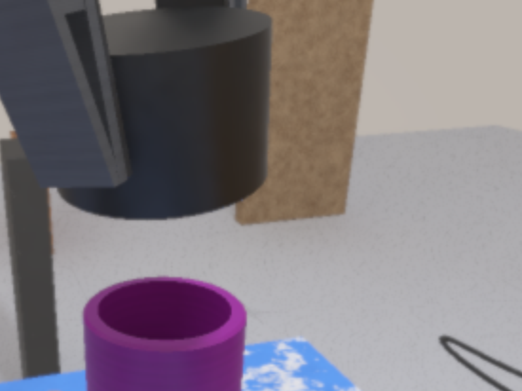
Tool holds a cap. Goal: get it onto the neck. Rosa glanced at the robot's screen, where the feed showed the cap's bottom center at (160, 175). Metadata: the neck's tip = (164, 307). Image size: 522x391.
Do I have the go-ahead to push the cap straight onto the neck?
Not yet. Tilt the cap's back end 3° to the right and 7° away from the viewer, pivoting on its bottom. Shift the cap 1 mm to the right and 2 mm away from the viewer. Then guide it straight on.

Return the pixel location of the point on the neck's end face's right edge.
(243, 308)

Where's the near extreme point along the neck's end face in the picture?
(164, 346)

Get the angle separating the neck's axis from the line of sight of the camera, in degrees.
64°

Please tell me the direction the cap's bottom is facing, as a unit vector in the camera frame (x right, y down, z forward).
[0.09, 0.84, 0.53]

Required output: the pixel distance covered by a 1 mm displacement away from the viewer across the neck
1.9

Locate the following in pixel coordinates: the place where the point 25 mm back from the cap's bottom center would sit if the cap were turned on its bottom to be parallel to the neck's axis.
(161, 49)

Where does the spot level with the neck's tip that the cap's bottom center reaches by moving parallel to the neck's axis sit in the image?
(159, 312)

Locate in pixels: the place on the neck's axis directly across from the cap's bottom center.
(165, 172)
